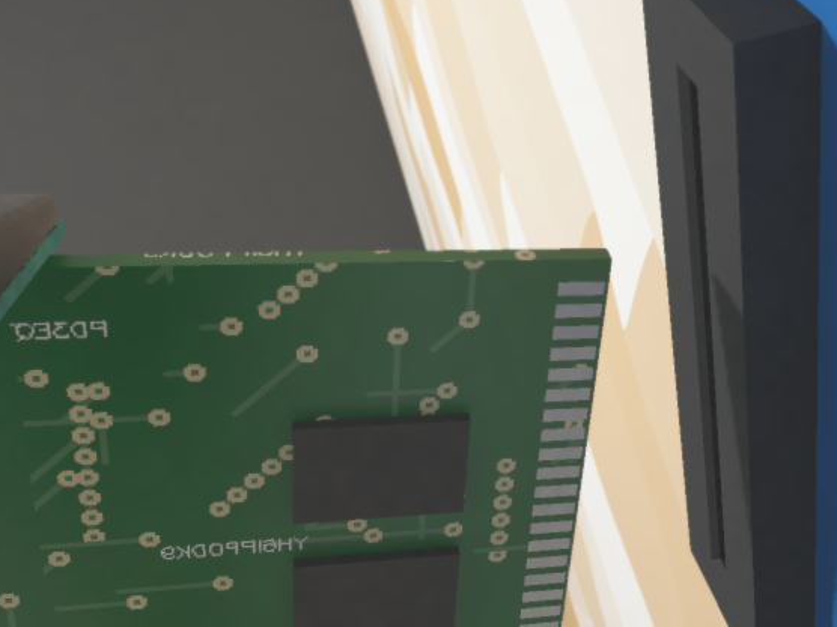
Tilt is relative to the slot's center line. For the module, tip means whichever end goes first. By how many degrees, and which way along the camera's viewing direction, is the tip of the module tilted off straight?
6° away from the camera

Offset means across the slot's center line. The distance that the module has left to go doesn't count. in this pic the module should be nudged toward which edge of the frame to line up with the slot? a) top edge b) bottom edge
a

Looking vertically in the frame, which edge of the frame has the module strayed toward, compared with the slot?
The bottom edge

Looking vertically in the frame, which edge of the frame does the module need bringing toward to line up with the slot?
The top edge

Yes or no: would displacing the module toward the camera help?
Yes

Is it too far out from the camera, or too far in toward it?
Too far out from the camera, 8.2 mm.

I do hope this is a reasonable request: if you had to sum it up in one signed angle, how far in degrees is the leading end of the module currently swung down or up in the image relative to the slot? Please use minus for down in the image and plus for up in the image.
-14°
